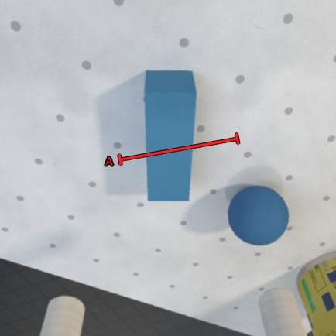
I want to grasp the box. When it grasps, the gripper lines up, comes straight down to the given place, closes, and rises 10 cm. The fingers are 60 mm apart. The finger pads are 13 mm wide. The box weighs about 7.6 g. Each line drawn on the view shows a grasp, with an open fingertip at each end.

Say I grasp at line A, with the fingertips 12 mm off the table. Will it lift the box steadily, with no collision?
Yes.
